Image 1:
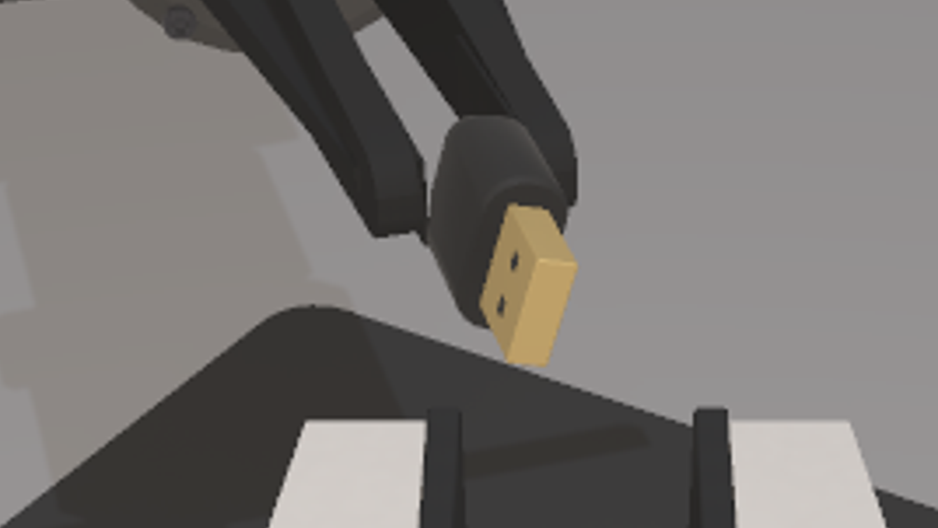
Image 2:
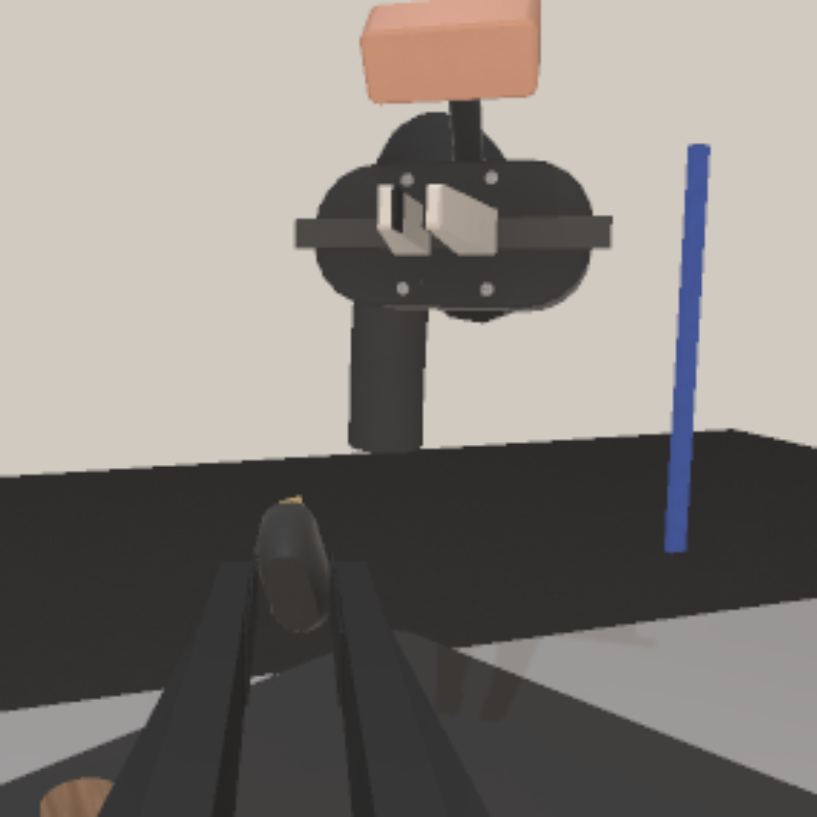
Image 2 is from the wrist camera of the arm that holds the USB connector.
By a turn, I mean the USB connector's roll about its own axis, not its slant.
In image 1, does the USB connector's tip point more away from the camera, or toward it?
Toward

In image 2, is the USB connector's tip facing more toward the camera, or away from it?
Away

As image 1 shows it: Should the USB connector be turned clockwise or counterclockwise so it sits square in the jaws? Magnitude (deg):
Counterclockwise, 17 degrees
